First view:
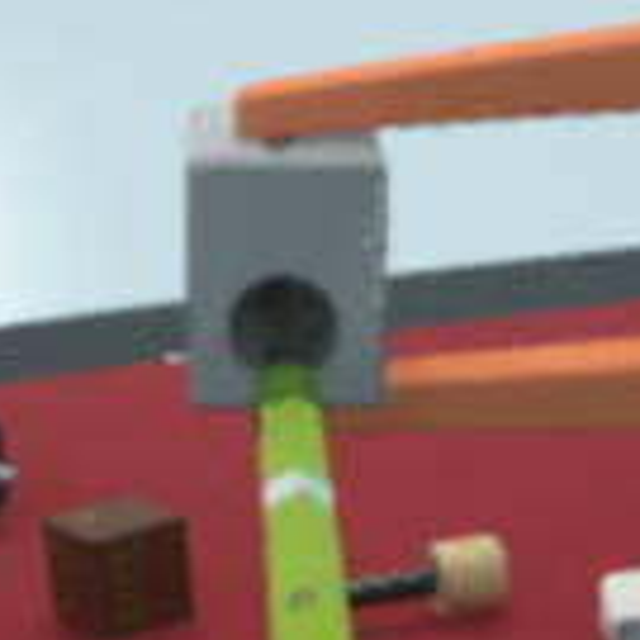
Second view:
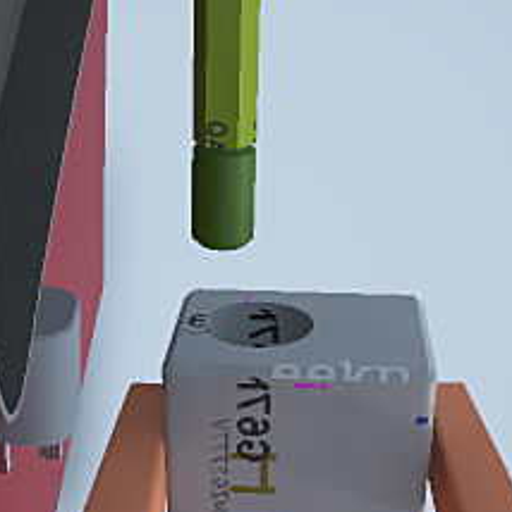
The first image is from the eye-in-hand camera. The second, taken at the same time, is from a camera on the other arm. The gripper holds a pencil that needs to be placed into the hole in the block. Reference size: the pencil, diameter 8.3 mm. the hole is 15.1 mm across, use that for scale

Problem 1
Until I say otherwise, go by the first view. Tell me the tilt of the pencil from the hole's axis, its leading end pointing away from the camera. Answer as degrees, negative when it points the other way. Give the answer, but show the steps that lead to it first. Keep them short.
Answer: If it were straight, the pencil would be seen about 18° from end-on
It's seen about 17° from end-on
Its tail end leans 18 - 17 = 1° closer to the camera, so its leading end points farther from the camera
Answer: 1

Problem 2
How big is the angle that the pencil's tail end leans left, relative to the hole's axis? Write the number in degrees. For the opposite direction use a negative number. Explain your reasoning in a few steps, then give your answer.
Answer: Leading end at [286, 391]
50 mm back along its center line: [299, 528]
If it were straight, that would be at [297, 537]
The difference has a component of 3.0 px right
At about 9.37 px/mm, that's 3.0 / 9.37 = 0.3 mm
Its tail end leans asin(0.3 / 50) = 0° that way
Answer: 0

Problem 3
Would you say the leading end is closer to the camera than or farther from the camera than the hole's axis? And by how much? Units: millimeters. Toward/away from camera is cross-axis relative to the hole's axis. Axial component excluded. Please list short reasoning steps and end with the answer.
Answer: The first view: leading end at [286, 391], hole at [283, 329]
The second view: leading end at [222, 242], hole at [258, 323]
Let g be the gap along the axis, d the offset away from the first view's camera, and s the offset to the right in the first view
s ≈ -0.2 mm
In the first view it looks 8.0 mm out along the axis: 0.29 g + 0.96 d = 8.0
In the second view it looks 10.7 mm out along the axis: 0.91 g - 0.41 s = 10.7
Solving: g = 11.7 mm, d = 4.8 mm
Answer: 4.8 mm farther
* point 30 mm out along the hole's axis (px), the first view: [288, 400]
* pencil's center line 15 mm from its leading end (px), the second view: [224, 133]
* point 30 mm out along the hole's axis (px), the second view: [259, 108]
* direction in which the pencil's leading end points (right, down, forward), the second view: [-0.03, 0.93, 0.38]
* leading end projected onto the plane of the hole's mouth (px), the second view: [223, 322]
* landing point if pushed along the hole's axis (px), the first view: [284, 364]
